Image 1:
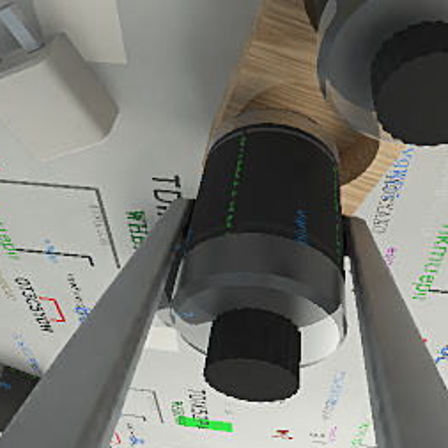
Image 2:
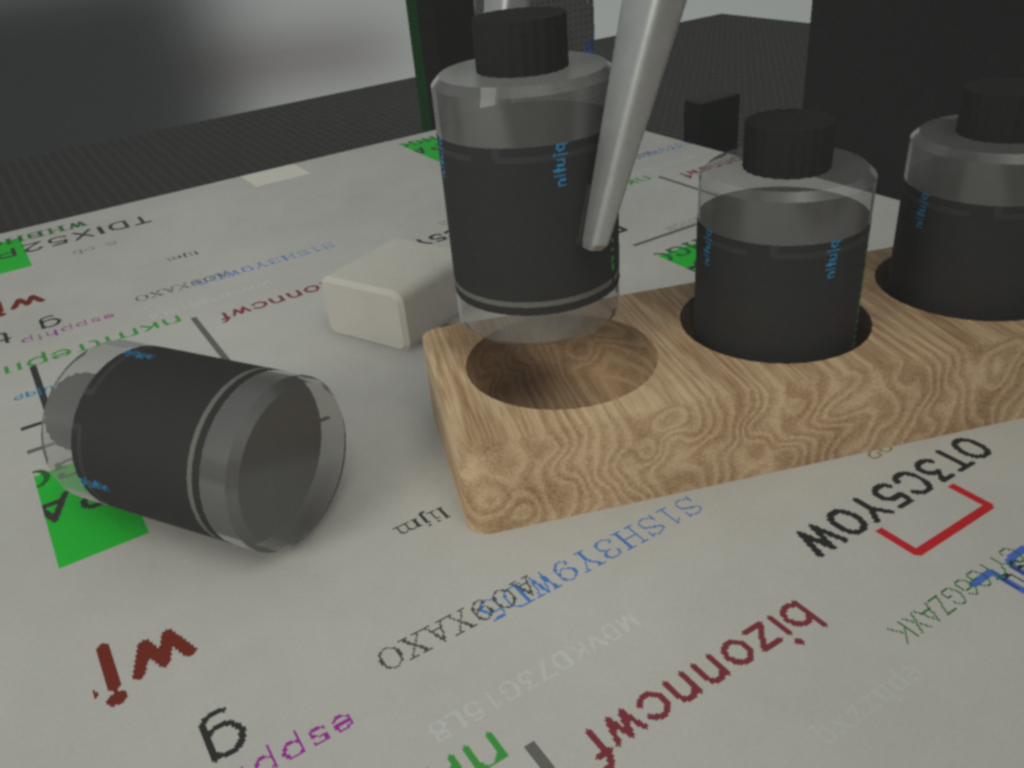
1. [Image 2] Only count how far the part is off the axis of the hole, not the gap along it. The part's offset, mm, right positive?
-5.2 mm
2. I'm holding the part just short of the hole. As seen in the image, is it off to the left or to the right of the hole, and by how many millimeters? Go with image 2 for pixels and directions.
To the left, 5.2 mm
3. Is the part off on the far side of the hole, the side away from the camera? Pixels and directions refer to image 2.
Yes
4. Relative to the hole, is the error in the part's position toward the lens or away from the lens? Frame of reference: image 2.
Away from the lens
